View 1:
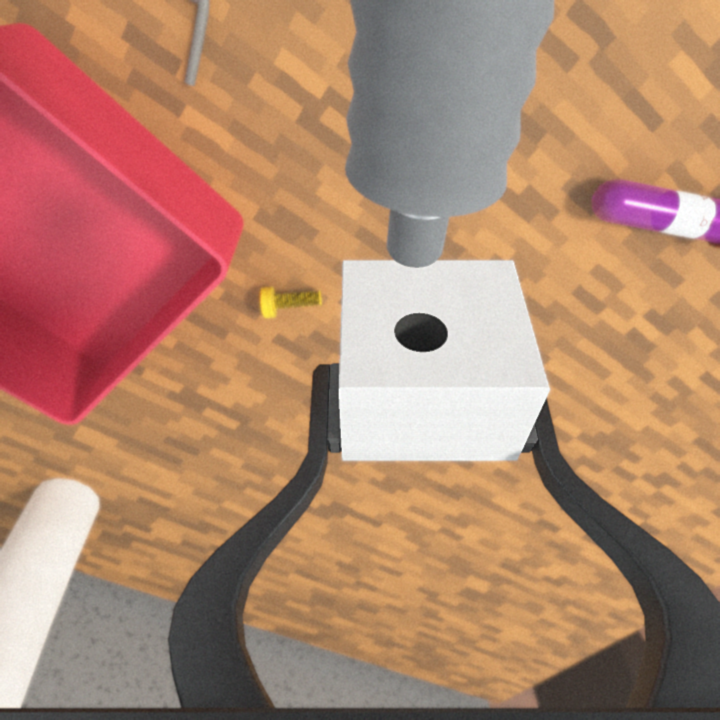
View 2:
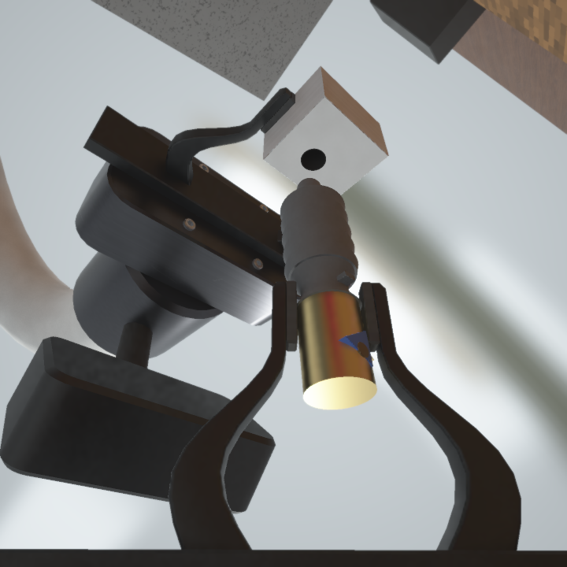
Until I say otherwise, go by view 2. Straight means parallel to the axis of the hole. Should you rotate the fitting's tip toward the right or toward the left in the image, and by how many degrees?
Toward the right, 3°
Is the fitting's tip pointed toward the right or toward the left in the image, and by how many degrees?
Toward the left, 3°
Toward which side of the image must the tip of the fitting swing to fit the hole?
Right
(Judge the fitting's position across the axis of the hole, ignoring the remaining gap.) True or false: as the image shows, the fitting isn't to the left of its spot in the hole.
False
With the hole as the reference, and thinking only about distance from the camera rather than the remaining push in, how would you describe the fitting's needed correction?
Further from the camera
